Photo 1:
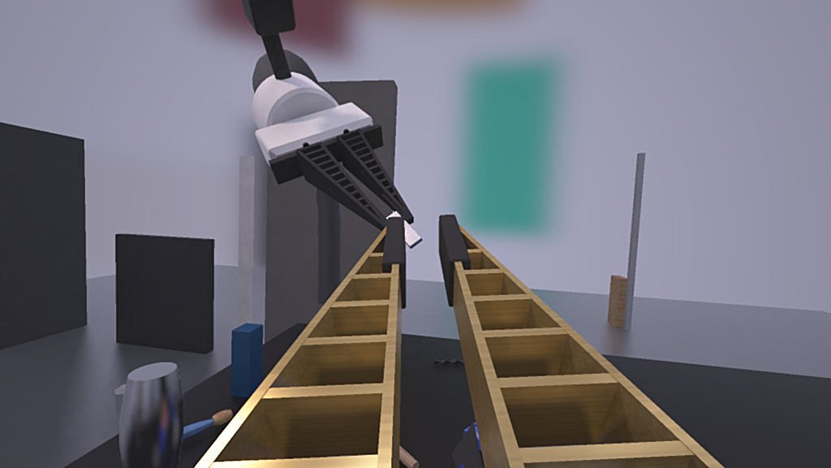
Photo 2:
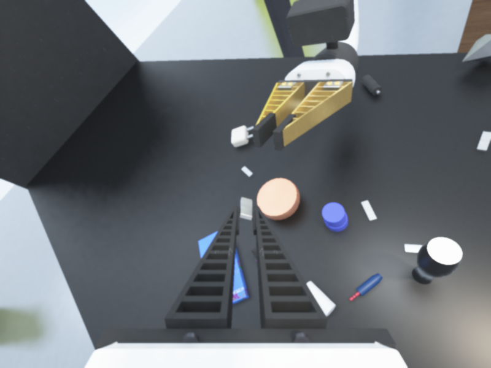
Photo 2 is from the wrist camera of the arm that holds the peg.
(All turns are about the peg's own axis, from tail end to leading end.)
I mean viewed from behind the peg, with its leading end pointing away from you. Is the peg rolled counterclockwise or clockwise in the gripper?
Clockwise

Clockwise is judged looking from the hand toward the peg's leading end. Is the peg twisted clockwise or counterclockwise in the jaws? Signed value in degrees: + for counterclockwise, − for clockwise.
-15

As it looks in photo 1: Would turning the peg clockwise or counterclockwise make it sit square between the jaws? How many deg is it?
15° clockwise

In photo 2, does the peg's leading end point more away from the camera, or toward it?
Away
